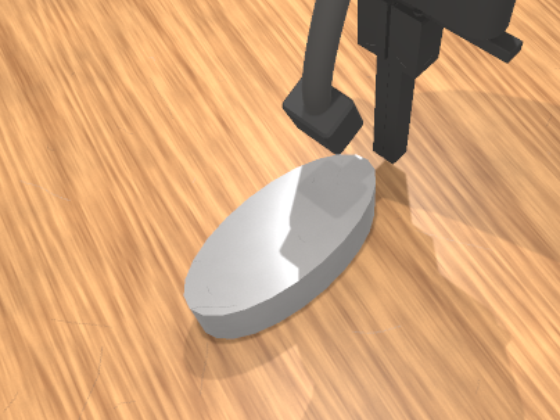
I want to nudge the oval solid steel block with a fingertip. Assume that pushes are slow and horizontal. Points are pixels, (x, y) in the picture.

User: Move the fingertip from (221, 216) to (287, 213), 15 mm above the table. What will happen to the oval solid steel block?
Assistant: It slides, and turns clockwise by about 15° (seen from above).
